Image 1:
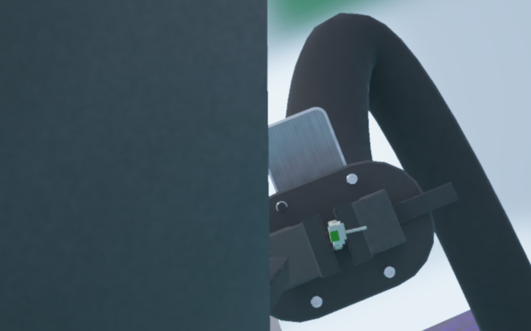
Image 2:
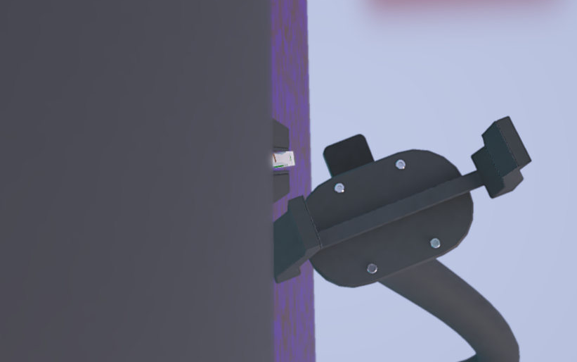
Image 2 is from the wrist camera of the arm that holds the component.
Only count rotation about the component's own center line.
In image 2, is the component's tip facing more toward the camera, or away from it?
Away
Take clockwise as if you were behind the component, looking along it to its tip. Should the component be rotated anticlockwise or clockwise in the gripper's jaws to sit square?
Clockwise
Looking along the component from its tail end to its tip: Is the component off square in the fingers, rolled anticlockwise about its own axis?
Yes
